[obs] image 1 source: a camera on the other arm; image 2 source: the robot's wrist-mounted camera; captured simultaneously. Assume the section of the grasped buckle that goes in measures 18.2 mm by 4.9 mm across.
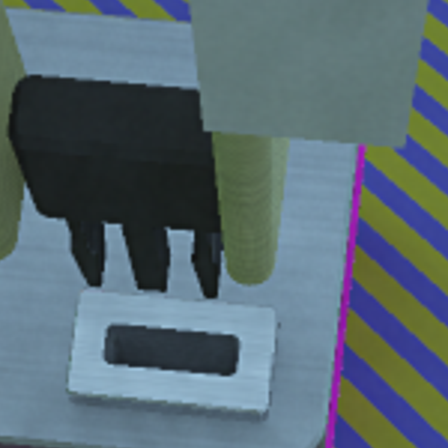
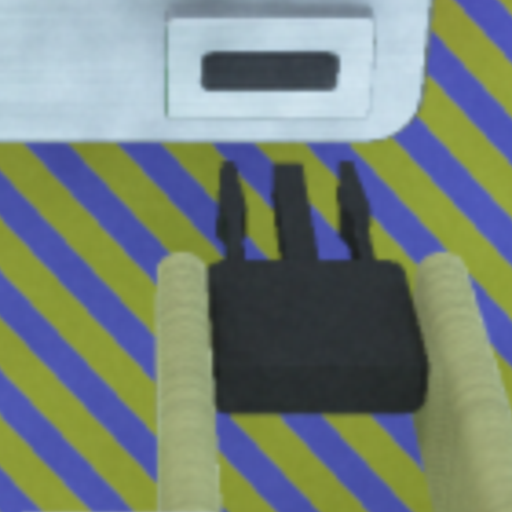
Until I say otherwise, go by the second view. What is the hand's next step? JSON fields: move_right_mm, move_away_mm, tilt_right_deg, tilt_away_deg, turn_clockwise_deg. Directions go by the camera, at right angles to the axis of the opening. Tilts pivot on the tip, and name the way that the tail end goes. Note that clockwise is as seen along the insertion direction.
{"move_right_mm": 0.0, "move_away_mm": 0.0, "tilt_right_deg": 0, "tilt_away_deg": 0, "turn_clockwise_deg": 0}
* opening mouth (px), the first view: (171,349)
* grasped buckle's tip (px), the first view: (154,273)
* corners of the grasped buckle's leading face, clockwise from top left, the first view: (92,248), (222,260), (217,298), (87,286)
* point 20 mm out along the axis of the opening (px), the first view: (160,299)
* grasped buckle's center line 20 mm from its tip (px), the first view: (139,206)
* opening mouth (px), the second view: (269,71)
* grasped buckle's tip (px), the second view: (286,178)
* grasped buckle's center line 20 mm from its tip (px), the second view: (300,269)
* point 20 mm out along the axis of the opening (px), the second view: (280,142)
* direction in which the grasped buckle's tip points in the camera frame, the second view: [0.00, -0.48, 0.88]
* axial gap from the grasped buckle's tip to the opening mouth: 29 mm
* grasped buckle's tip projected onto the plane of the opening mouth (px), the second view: (269,71)
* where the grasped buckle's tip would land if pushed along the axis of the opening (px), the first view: (171,349)
